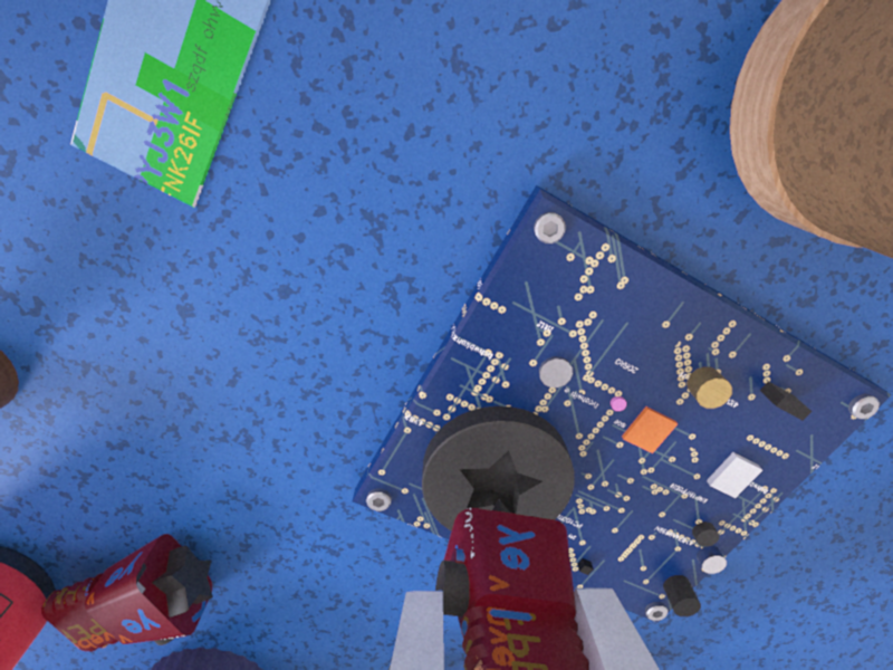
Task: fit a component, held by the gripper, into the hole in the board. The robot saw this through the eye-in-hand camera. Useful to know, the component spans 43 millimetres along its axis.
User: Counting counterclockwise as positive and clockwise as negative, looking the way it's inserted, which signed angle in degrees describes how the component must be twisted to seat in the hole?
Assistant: -16°
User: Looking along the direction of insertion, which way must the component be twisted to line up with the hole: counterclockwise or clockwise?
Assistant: clockwise
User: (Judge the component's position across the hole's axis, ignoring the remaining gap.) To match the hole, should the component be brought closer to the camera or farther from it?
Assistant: Closer
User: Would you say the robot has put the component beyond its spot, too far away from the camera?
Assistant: Yes
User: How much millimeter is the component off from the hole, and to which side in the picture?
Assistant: 0.8 mm to the left
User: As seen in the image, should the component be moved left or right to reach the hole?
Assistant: Right
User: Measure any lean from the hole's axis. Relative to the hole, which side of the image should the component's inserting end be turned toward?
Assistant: Right
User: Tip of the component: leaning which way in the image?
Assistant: Left
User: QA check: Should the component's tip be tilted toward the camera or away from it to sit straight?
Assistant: The tip should be tilted 3° toward the camera.
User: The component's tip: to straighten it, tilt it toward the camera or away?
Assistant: Toward, by 3°.
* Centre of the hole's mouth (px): [498, 486]
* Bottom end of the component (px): [500, 529]
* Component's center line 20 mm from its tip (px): [514, 600]
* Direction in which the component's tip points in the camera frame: [-0.05, -0.38, 0.92]
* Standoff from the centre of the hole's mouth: 11.1 mm
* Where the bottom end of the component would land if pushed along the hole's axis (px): [496, 496]
